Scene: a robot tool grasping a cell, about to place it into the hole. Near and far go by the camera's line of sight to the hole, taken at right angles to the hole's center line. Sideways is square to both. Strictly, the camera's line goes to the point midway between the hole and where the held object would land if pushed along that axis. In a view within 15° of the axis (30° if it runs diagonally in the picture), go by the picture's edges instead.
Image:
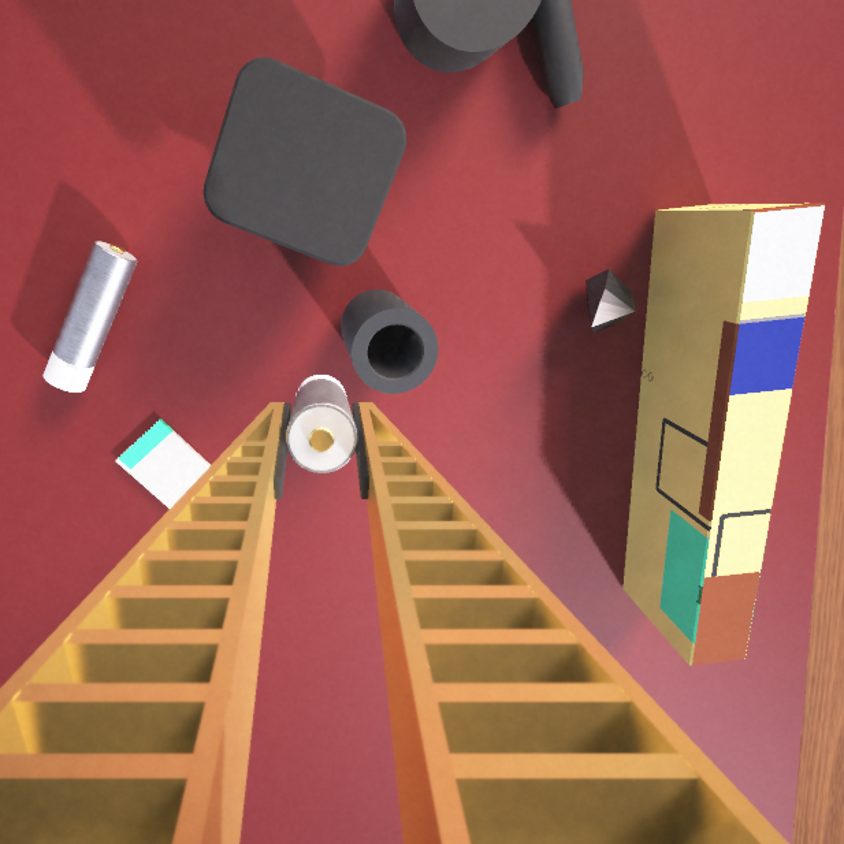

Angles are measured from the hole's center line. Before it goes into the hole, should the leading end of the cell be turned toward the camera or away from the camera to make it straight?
toward
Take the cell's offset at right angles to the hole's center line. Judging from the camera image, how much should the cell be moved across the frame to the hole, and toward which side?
24.7 mm toward the right
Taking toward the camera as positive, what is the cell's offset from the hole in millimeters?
-2.5 mm
